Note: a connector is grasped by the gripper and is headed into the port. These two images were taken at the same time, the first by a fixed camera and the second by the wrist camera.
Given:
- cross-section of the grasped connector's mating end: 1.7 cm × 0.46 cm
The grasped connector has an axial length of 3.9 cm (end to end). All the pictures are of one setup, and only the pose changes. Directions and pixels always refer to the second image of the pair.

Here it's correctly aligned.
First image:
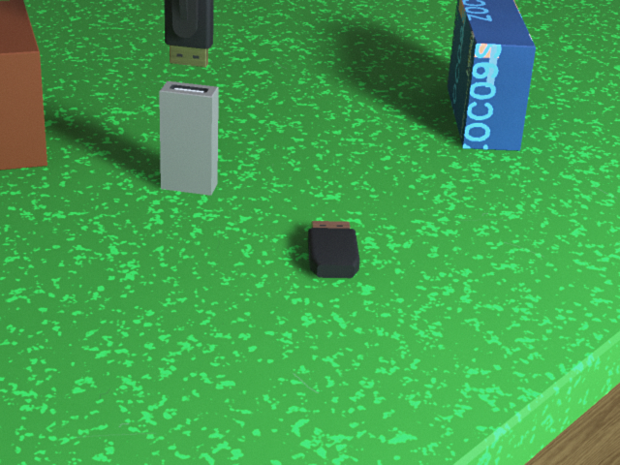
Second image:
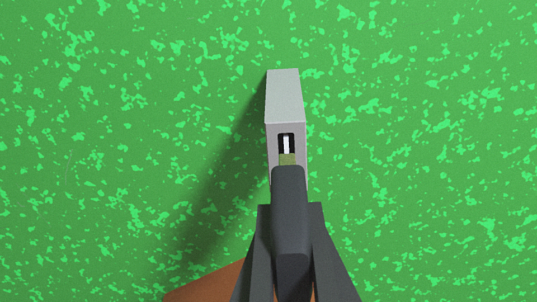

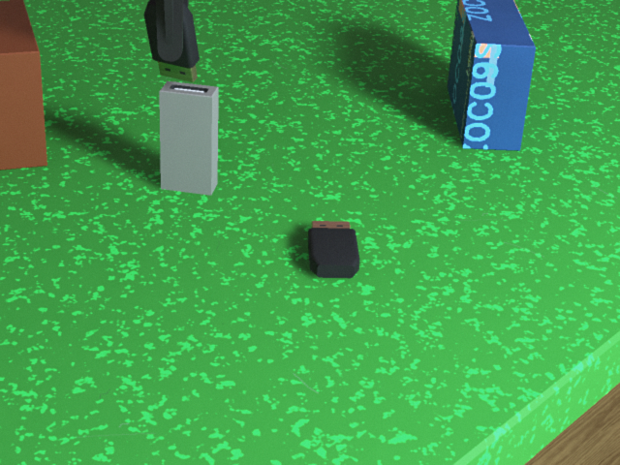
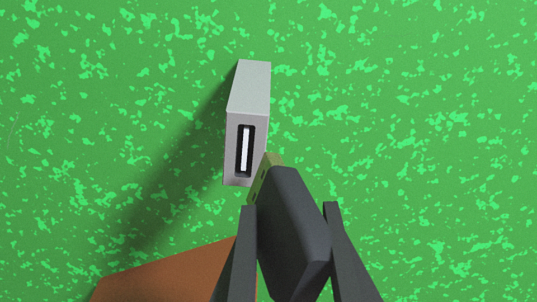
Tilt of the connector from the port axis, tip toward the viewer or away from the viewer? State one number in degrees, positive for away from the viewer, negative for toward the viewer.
-3.7
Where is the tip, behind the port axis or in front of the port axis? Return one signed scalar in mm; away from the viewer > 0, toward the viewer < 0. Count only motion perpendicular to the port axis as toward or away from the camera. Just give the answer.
3.2
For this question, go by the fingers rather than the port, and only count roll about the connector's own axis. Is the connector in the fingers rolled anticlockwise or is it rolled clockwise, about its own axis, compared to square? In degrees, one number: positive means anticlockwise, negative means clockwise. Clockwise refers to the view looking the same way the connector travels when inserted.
-23.7

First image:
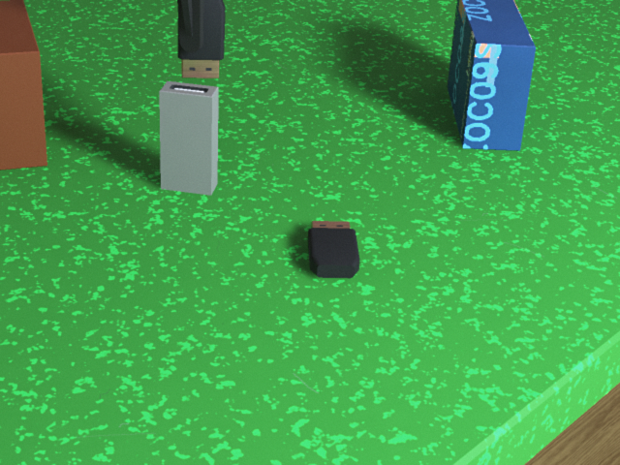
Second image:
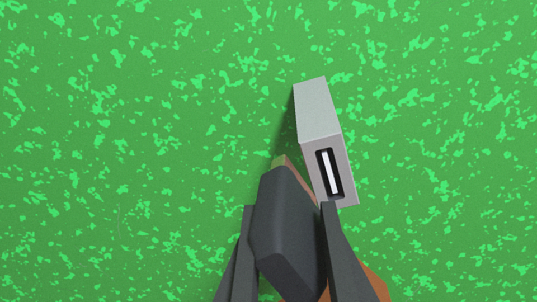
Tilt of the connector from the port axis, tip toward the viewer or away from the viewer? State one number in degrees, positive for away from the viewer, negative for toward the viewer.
-0.5
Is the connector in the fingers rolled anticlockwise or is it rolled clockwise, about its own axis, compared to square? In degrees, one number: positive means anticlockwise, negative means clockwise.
29.9
